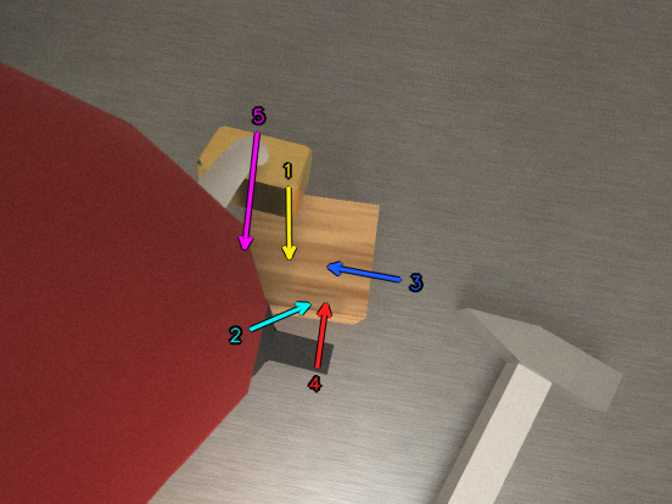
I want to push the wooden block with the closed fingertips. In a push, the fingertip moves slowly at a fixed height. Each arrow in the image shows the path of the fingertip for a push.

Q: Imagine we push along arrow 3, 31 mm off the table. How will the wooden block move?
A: It slides along with almost no turn.
